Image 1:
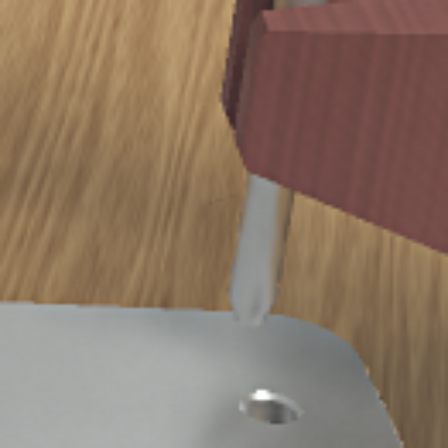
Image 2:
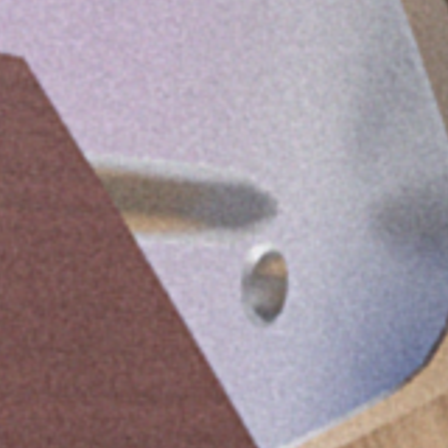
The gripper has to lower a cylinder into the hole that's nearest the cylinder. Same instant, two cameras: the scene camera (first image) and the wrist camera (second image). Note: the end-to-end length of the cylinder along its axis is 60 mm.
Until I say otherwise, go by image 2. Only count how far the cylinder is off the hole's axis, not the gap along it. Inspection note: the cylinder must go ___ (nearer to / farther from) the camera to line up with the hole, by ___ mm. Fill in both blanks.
Farther from, 8.5 mm
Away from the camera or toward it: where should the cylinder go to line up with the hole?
Away from it
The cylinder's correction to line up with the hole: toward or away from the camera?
Away
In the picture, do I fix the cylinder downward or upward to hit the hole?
Fix it downward in the picture.
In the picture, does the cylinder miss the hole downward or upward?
It misses upward in the picture.
